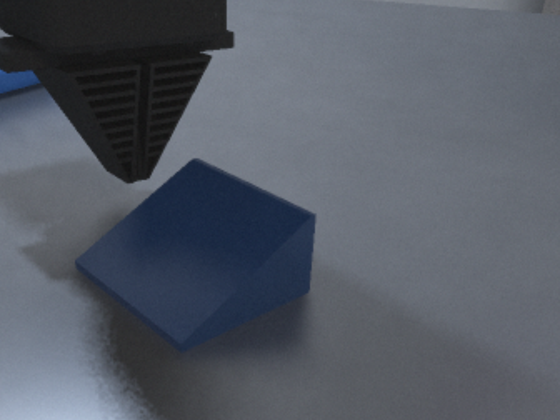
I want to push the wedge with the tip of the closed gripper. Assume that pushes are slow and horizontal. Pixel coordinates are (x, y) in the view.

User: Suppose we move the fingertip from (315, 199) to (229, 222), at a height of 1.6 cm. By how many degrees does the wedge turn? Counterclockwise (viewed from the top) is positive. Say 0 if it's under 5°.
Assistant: 0
